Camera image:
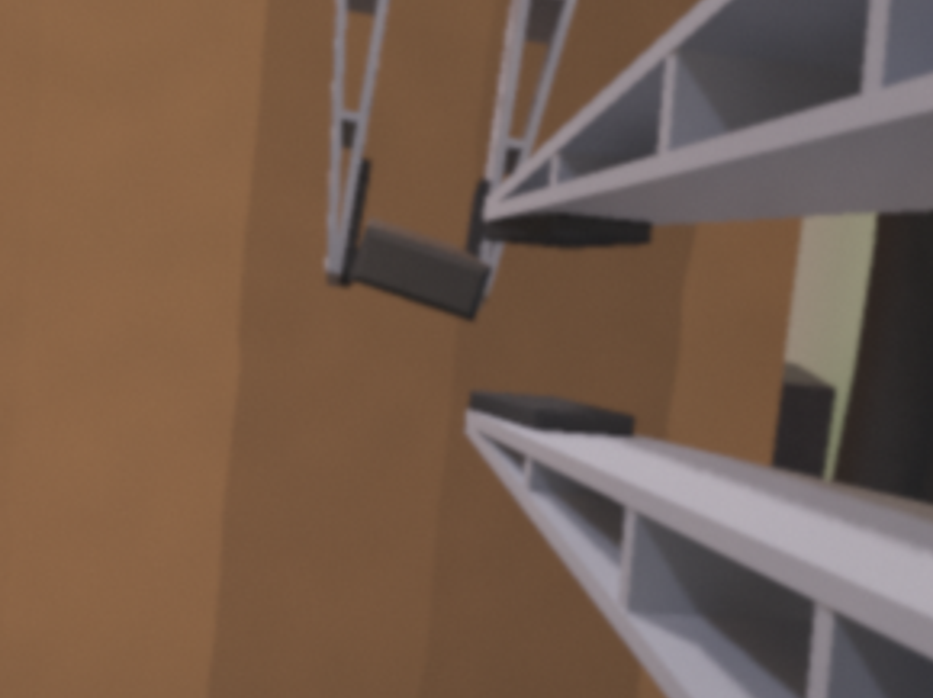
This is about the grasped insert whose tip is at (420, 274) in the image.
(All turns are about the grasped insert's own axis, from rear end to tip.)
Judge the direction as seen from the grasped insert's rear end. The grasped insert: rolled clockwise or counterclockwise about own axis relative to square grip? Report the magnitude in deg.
counterclockwise, 9.0°
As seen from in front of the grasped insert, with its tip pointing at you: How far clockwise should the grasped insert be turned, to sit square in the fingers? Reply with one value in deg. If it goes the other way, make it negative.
-9.0
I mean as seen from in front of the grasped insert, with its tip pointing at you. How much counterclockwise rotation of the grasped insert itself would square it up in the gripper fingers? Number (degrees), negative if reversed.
+9.0
